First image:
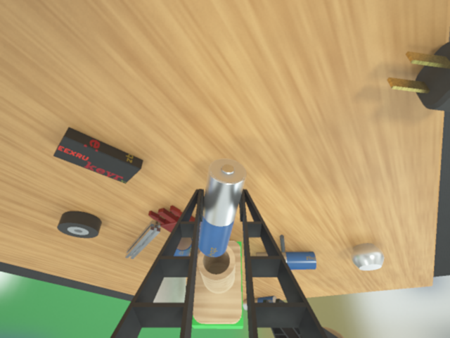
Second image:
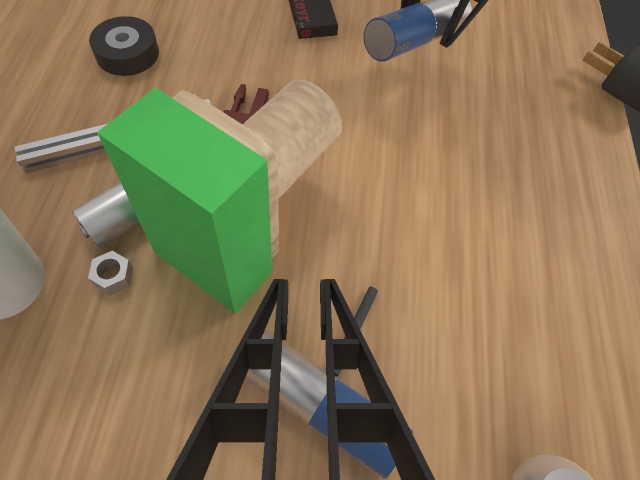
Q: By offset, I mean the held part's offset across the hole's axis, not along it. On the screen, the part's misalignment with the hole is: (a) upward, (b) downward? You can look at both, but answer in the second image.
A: (a) upward

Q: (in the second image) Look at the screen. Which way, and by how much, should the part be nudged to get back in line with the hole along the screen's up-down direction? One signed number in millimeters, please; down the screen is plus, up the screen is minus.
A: +3 mm

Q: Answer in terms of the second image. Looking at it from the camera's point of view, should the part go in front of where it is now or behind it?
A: behind

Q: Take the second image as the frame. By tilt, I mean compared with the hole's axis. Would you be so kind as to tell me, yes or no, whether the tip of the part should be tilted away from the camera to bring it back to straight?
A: Yes

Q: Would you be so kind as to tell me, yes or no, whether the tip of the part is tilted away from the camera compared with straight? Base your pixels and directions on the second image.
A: No

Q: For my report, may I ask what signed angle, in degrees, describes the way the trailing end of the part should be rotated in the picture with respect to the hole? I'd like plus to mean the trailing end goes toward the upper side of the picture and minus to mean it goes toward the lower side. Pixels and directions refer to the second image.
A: +14.6°
